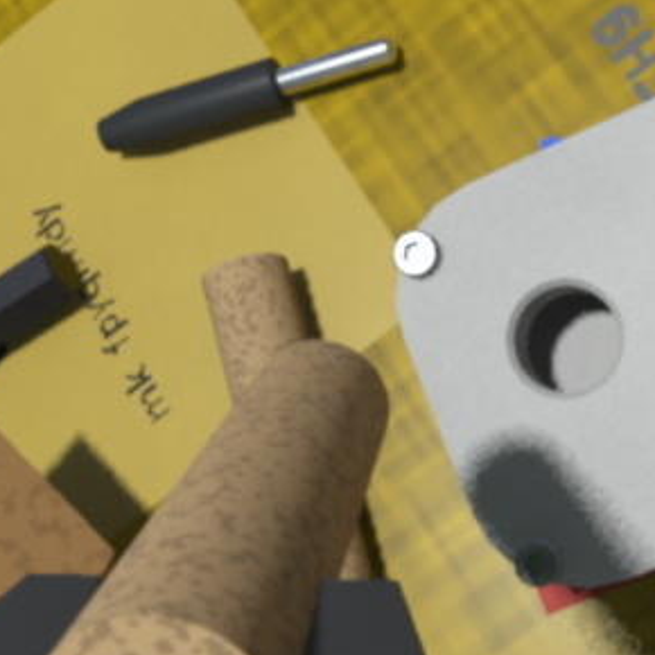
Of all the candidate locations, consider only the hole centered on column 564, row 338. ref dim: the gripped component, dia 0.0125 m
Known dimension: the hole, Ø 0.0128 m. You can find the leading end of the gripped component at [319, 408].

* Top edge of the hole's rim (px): [564, 285]
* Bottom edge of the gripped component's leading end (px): [322, 474]
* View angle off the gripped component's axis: 18°
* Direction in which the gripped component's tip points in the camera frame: [0.00, -0.25, 0.97]
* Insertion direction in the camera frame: [0.22, 0.05, 0.97]

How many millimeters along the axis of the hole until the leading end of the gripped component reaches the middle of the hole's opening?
Hard to tell from nearly end-on: about 31 to 48 mm. A side view would settle it.
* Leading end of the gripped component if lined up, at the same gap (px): [468, 296]
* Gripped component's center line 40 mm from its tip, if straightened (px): [85, 386]

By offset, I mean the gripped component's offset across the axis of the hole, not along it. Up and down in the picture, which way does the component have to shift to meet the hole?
Up

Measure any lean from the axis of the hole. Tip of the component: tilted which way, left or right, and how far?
12° to the left

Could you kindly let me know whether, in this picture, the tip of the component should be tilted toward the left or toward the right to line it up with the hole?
The tip should be tilted toward the right.

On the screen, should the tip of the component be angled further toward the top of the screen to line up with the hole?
No

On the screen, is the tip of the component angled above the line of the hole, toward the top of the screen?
Yes

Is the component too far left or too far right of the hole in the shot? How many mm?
Left, 13.7 mm

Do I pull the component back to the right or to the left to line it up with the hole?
right
